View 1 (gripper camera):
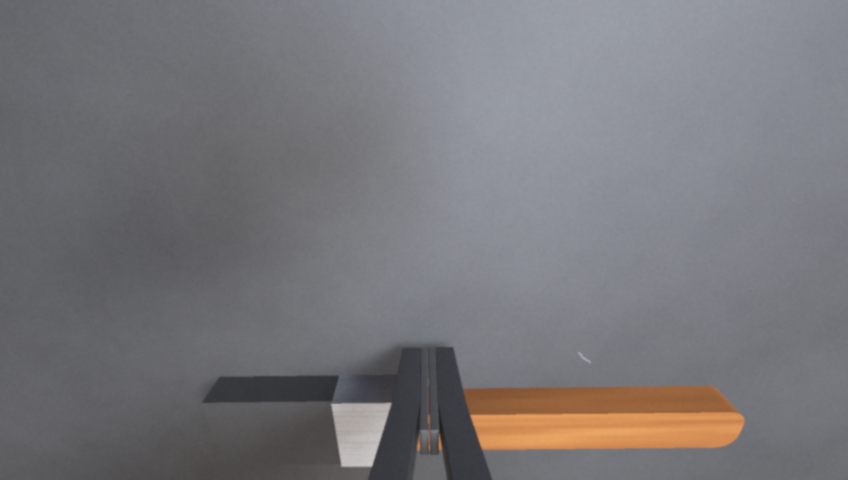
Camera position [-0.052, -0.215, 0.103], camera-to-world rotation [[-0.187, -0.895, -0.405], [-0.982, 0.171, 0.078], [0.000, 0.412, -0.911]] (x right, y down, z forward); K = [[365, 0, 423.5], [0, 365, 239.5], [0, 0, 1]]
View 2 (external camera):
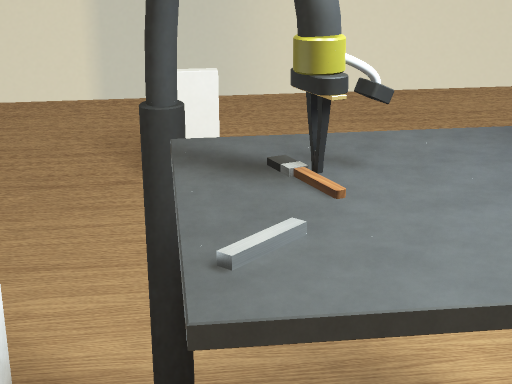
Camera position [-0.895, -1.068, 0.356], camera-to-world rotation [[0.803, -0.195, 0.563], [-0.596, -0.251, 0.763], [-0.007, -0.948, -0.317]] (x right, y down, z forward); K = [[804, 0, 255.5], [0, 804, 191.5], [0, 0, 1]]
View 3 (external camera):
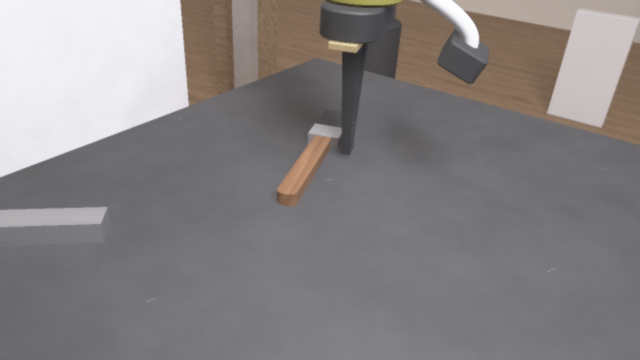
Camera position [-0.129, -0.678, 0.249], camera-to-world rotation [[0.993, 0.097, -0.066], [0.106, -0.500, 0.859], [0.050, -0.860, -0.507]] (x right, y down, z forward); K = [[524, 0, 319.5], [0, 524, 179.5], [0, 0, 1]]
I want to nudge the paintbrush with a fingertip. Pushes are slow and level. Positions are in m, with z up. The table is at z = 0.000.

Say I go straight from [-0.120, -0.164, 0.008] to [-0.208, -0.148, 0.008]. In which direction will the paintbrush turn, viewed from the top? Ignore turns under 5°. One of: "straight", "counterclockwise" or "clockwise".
counterclockwise
